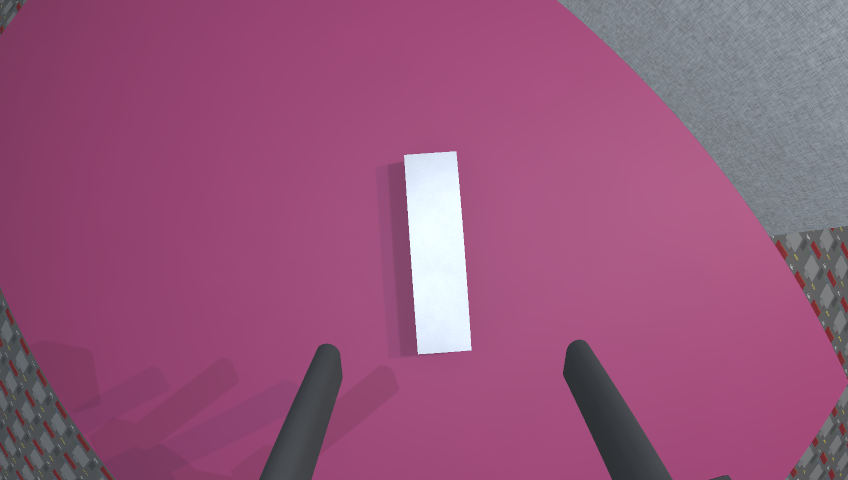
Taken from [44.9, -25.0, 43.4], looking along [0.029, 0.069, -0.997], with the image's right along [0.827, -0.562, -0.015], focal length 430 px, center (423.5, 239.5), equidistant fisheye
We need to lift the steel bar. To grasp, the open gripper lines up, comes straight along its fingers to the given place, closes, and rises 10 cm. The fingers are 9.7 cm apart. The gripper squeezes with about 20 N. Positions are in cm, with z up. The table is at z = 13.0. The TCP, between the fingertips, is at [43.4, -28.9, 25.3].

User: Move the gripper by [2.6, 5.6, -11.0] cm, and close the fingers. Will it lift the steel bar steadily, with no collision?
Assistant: Yes

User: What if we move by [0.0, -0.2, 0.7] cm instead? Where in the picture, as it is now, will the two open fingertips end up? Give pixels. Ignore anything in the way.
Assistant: [341, 373] and [571, 368]

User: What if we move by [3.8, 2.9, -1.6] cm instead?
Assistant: [380, 261] and [585, 258]

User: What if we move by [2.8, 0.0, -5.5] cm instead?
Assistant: [403, 316] and [574, 312]

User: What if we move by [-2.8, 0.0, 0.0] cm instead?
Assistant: [292, 395] and [512, 397]

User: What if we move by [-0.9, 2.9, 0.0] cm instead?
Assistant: [289, 320] and [513, 321]

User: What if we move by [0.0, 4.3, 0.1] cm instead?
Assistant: [286, 281] and [511, 280]

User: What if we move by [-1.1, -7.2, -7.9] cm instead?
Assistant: [419, 438] and [569, 431]

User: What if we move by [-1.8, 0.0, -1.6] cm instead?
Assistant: [317, 377] and [523, 377]
